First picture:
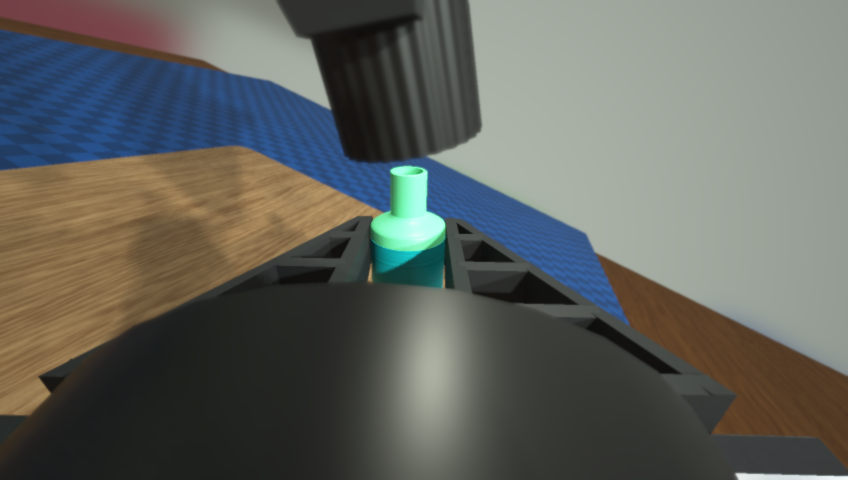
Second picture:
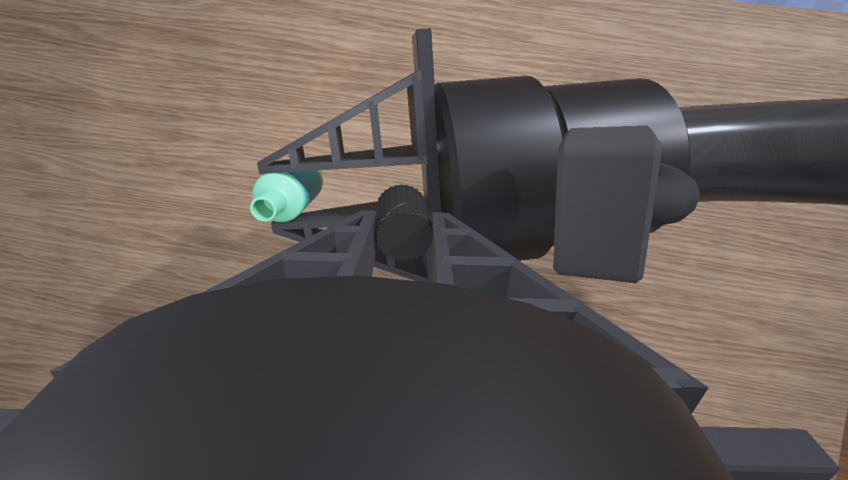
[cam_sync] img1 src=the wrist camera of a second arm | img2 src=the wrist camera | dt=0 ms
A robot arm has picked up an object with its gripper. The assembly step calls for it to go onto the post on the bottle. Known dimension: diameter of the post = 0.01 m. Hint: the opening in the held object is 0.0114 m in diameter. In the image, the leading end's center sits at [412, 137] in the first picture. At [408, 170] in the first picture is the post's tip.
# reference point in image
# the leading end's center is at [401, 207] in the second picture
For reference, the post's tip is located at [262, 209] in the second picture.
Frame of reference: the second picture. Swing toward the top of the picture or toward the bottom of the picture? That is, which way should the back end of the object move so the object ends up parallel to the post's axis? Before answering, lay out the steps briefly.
Leading end at [401, 207]
10 mm back along its center line: [403, 222]
If it were straight, that would be at [399, 216]
The difference has a component of 5.9 px toward the bottom of the picture
At about 3.06 px/mm, that's 5.9 / 3.06 = 1.9 mm
Its back end leans asin(1.9 / 10) = 11° that way, so its leading end points toward the top of the picture
So: up

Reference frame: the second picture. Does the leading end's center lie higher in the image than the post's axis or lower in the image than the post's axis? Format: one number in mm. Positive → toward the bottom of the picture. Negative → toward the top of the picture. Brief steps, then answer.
Leading end at [401, 207], post at [262, 209]
Gap along the axis ≈ 18.6 mm
Pushed straight on, it lands at [404, 192]
Its miss has a component of 17.5 px toward the top of the picture
Scale that way ≈ 2.53 px/mm
Offset = 17.5 / 2.53 = 6.9 mm
So: -6.9

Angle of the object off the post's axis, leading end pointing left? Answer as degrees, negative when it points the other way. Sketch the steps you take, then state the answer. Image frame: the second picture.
Leading end at [401, 207]
10 mm back along its center line: [403, 222]
If it were straight, that would be at [399, 216]
The difference has a component of 3.6 px right
At about 3.23 px/mm, that's 3.6 / 3.23 = 1.1 mm
Its back end leans asin(1.1 / 10) = 6° that way, so its leading end points left
So: +6

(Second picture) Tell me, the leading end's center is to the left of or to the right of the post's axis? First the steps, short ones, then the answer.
Leading end at [401, 207], post at [262, 209]
Gap along the axis ≈ 18.6 mm
Pushed straight on, it lands at [404, 192]
Its miss has a component of 142.7 px right
Scale that way ≈ 2.61 px/mm
Offset = 142.7 / 2.61 = 54.7 mm
So: right
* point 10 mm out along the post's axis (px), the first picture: [409, 133]
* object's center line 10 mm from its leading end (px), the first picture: [394, 46]
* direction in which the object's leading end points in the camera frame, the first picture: [0.18, 0.86, 0.48]
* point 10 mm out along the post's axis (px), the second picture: [251, 217]
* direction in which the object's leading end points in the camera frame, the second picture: [-0.10, -0.53, 0.84]
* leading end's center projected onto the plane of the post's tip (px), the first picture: [410, 272]
